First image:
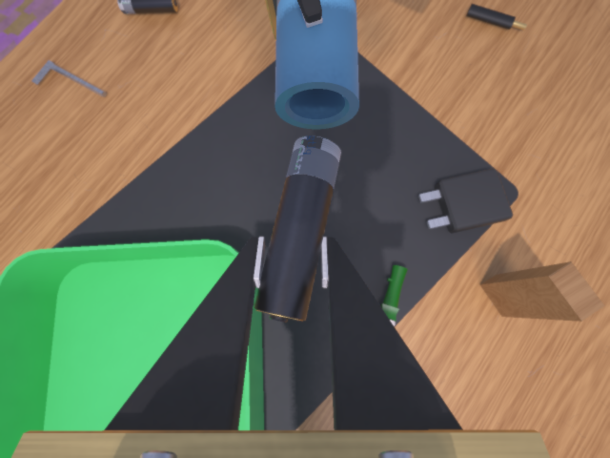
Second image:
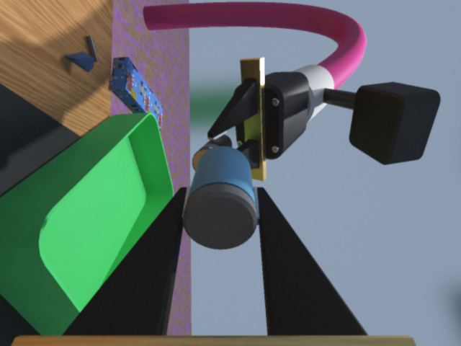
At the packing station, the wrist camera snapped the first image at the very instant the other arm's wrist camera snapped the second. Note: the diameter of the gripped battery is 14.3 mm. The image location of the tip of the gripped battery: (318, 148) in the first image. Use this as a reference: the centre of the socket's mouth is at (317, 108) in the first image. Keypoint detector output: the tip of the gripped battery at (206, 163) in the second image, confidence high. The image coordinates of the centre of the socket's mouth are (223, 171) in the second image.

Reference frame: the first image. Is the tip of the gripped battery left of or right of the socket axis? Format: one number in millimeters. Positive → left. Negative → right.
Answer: -0.2

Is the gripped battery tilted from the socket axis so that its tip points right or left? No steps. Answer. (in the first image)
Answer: Right

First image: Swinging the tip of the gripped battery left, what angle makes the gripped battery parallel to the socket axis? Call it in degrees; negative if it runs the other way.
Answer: 12.1

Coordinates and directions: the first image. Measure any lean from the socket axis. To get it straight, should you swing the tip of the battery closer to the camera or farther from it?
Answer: closer

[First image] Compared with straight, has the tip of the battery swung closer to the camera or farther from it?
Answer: farther

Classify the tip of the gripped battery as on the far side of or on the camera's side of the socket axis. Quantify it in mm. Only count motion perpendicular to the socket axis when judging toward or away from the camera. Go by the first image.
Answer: 8.1 mm to the far side

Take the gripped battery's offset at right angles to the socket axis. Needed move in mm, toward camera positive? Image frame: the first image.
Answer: 8.1 mm

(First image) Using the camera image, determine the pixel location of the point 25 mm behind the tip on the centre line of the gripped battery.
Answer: (299, 226)

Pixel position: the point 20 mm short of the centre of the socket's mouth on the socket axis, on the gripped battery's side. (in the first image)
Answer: (317, 176)

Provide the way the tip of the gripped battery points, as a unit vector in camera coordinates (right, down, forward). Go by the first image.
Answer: [0.21, -0.95, 0.23]

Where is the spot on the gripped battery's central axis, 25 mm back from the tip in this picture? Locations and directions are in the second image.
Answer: (215, 152)

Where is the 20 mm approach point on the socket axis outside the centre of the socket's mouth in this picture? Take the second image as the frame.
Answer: (225, 152)

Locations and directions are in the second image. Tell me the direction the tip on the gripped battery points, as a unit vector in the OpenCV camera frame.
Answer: [-0.09, 0.31, -0.95]

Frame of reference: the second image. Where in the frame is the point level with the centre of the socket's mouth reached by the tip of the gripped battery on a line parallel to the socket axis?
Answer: (205, 171)

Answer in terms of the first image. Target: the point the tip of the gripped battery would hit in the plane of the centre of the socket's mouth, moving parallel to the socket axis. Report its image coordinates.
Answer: (317, 123)

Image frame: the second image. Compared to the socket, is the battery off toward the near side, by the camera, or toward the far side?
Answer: Toward the far side, 1.5 mm.

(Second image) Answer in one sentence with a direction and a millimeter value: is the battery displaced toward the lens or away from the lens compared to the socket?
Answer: It is displaced 1.5 mm away from the lens.

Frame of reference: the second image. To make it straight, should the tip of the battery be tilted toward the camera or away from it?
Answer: The tip should be tilted 11.0° away from the camera.

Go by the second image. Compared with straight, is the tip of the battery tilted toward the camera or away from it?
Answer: The tip is tilted 11.0° toward the camera.
